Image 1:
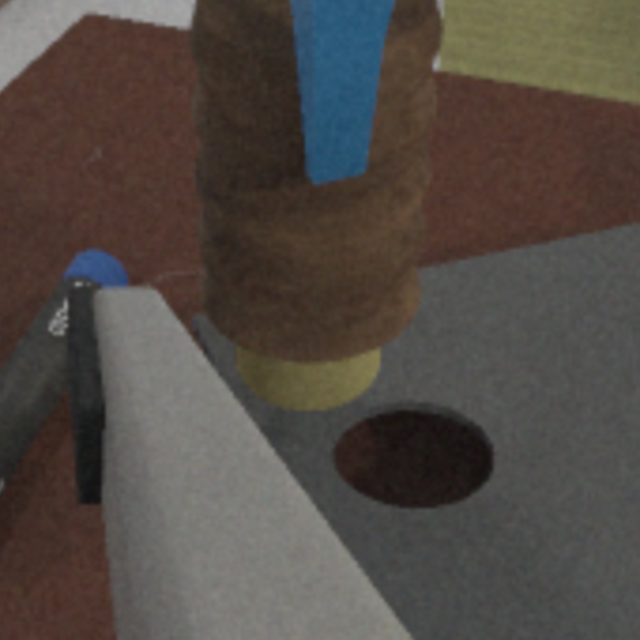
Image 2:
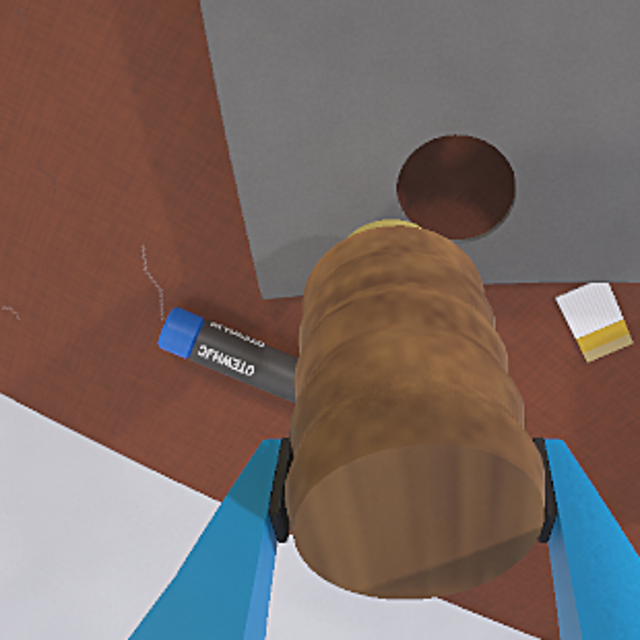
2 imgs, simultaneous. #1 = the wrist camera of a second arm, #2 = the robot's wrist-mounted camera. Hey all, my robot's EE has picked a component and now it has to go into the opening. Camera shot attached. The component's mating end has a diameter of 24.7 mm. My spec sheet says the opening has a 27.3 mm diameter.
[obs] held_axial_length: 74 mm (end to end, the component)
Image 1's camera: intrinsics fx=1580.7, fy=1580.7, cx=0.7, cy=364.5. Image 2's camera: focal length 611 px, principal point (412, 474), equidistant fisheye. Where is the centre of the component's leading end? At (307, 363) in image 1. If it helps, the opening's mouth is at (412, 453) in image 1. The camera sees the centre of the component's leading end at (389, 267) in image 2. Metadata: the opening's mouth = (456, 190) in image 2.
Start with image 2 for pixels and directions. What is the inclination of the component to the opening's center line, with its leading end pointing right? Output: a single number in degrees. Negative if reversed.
-5
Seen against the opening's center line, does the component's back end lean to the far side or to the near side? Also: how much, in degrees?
far side, 1°
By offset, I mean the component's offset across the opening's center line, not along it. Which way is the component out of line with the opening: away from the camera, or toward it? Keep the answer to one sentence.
It is out of line away from the camera.
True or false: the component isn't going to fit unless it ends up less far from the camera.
True
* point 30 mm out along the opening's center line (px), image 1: (420, 315)
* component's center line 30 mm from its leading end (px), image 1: (309, 230)
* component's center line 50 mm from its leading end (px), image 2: (406, 415)
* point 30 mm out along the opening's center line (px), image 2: (466, 246)
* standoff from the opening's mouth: 11 mm
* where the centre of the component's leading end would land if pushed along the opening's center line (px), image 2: (390, 246)
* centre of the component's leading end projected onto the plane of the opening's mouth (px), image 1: (307, 410)
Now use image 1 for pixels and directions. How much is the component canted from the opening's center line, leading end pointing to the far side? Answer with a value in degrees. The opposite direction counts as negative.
+5
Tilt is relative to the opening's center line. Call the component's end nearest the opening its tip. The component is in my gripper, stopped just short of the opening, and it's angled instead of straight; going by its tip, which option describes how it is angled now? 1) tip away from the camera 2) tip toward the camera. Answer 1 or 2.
1
